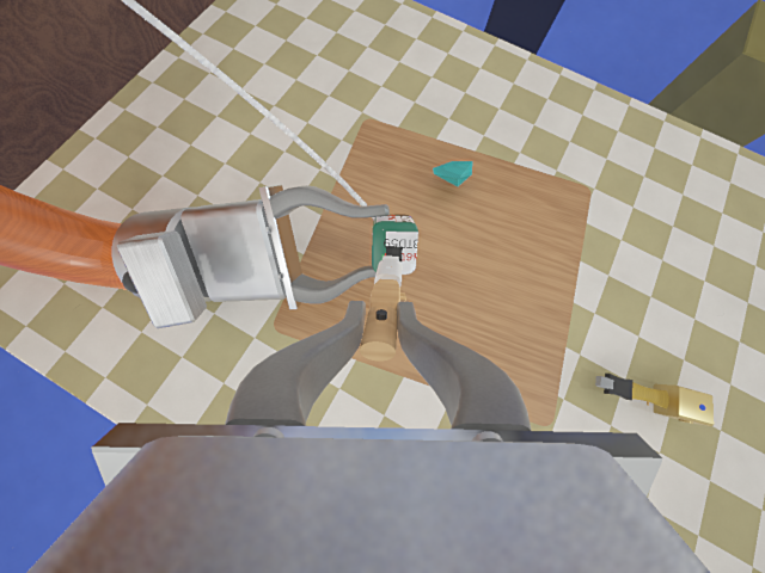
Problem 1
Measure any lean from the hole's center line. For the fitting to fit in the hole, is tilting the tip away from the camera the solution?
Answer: Yes
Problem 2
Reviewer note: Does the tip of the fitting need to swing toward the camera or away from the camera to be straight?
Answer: The tip needs to swing 2° away from the camera.
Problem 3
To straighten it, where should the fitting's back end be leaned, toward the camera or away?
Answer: It should be leaned toward the camera.
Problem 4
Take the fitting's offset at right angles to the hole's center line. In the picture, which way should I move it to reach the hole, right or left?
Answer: right
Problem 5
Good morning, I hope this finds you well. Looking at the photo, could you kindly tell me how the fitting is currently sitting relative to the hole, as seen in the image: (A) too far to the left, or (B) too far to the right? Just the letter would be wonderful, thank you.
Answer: A
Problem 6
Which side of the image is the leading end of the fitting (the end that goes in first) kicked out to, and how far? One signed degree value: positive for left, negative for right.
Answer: -5°
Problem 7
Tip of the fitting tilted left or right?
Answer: Right
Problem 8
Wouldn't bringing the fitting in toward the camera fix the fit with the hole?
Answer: Yes
